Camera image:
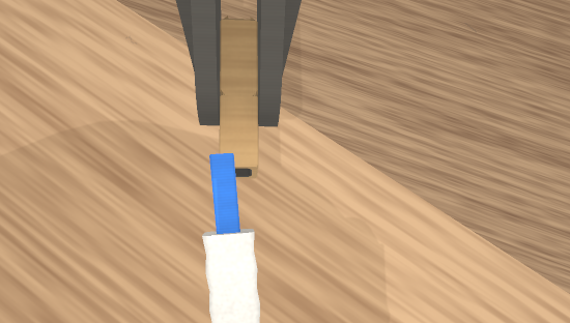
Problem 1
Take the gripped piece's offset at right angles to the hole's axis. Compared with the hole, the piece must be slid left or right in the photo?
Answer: Right
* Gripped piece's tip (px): (221, 154)
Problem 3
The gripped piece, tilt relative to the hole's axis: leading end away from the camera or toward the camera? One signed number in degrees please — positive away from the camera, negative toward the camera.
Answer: -17
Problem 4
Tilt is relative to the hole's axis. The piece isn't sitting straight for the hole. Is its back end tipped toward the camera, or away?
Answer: Away
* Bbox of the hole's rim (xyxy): [226, 168, 251, 176]
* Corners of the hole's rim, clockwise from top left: (226, 168), (251, 168), (250, 176), (227, 176)
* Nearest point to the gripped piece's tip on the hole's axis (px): (239, 176)
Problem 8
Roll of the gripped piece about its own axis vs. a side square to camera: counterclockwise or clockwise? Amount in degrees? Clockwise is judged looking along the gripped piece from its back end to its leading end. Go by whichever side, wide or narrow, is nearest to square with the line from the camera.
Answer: Counterclockwise, 2°
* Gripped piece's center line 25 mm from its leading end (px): (234, 297)
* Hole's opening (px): (239, 172)
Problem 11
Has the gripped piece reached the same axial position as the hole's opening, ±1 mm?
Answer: Yes
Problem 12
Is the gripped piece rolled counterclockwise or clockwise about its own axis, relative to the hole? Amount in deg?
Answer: 0°
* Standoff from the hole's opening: 0.8 mm
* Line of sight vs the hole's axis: 70°
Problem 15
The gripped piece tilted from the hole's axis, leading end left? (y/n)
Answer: Yes
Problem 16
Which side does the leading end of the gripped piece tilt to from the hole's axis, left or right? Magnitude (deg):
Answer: Left, 5°
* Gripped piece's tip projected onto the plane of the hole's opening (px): (221, 149)
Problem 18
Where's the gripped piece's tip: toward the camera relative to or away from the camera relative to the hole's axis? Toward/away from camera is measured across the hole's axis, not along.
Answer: Toward
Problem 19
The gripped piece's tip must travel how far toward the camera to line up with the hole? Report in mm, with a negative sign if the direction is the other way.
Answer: -11.0
